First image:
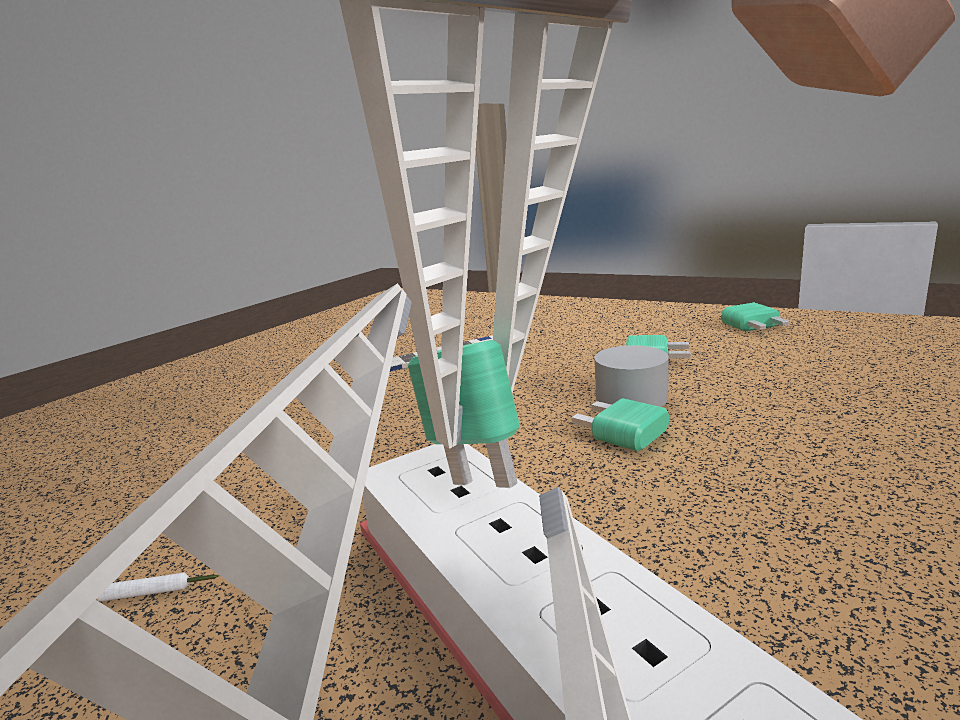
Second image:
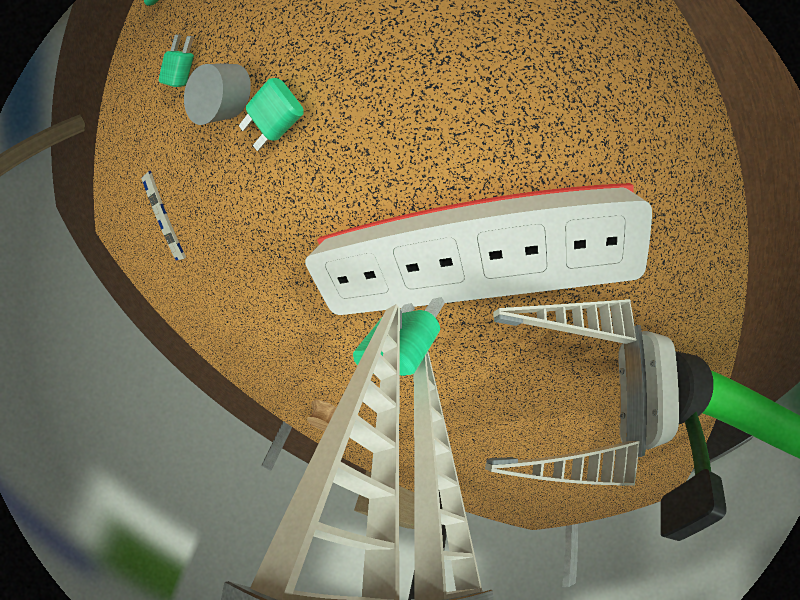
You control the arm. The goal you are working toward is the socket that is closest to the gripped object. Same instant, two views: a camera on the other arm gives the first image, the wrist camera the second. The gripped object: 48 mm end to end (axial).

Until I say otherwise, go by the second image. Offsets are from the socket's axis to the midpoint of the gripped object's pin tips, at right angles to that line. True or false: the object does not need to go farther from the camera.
True
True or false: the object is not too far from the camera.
False
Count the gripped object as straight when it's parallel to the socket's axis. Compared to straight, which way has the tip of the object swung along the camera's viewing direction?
Toward the camera
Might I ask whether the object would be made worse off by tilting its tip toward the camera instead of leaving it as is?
Yes
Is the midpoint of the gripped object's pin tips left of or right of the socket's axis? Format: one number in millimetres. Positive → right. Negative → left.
3.1
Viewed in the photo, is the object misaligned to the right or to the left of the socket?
Right
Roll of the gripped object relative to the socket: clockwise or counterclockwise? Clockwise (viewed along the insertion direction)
Counterclockwise
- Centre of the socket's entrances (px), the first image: [516, 539]
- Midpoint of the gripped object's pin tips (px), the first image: [484, 485]
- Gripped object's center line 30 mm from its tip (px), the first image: [463, 401]
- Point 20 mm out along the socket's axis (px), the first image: [512, 492]
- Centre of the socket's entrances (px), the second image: [429, 265]
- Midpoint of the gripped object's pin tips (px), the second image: [423, 303]
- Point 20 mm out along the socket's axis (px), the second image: [423, 282]
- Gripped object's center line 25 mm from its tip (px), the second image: [402, 332]
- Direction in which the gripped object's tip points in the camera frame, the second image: [0.48, -0.61, 0.63]
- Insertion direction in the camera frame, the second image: [0.21, -0.61, 0.76]
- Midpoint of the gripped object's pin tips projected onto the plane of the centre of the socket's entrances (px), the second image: [430, 278]
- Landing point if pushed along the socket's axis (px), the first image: [491, 547]
